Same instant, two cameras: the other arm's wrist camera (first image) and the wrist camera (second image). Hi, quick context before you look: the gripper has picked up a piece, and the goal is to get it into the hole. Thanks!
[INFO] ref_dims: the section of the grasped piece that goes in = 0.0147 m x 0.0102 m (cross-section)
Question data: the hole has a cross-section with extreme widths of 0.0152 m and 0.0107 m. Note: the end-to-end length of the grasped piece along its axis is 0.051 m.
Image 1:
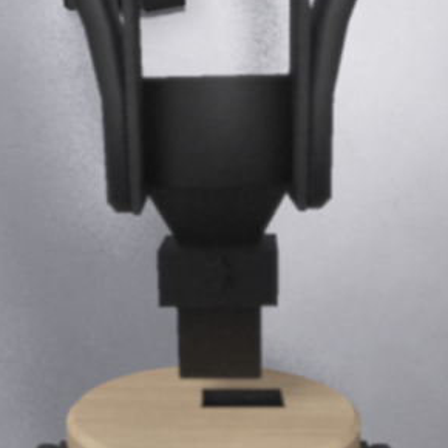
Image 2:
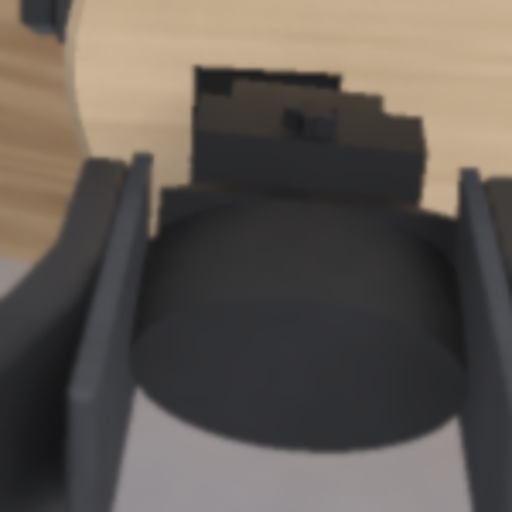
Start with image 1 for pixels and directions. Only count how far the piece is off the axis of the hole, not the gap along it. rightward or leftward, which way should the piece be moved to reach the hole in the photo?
rightward
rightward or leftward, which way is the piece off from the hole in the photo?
leftward
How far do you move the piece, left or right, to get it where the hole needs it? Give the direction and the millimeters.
3.9 mm right
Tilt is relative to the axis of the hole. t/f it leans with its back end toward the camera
true
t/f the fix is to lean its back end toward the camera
false
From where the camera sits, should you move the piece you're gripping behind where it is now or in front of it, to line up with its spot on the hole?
Behind
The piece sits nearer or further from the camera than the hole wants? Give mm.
Nearer, 1.0 mm.
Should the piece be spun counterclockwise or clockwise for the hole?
Counterclockwise
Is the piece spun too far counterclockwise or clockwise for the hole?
Clockwise
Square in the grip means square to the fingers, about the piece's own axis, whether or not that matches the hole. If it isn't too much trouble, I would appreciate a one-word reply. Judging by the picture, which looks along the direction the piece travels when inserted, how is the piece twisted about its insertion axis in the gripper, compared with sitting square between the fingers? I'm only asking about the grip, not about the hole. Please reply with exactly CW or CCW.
CW
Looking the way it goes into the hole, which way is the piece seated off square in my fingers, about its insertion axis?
Clockwise
